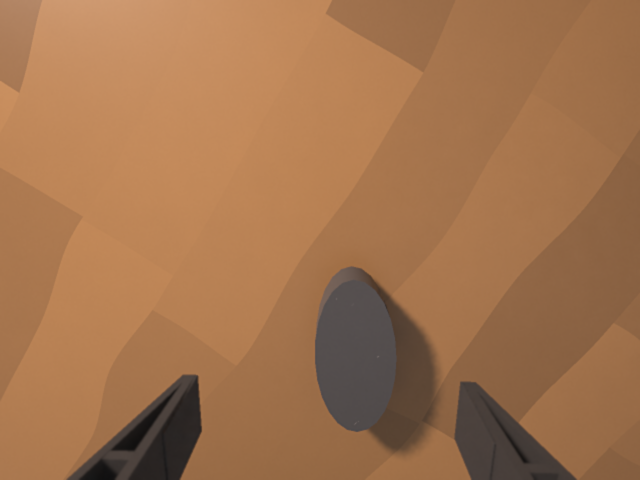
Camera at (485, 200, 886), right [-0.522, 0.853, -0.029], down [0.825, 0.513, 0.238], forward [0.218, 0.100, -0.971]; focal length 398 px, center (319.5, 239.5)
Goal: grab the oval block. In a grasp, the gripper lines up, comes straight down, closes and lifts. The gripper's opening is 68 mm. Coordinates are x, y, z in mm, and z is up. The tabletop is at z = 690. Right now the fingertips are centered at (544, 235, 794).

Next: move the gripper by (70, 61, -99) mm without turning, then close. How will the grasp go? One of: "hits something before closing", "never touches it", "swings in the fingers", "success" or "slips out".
never touches it

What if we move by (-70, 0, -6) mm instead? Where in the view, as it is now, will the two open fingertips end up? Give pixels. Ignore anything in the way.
(338, 177) and (624, 181)

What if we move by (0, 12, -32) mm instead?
(259, 360) and (456, 365)
